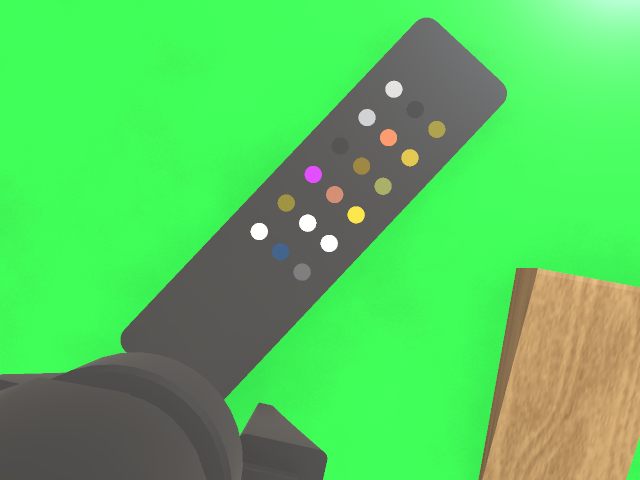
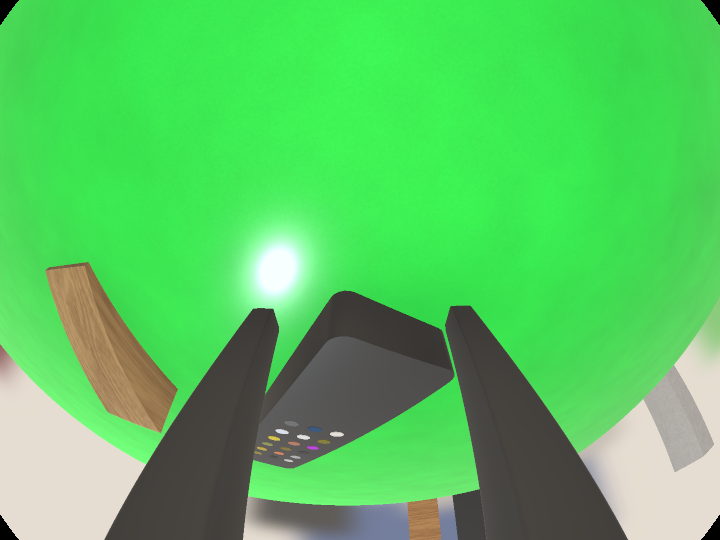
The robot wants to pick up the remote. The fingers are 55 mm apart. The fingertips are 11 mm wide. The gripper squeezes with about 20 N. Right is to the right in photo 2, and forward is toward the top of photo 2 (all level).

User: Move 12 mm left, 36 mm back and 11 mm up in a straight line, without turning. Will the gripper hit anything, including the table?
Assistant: Yes.
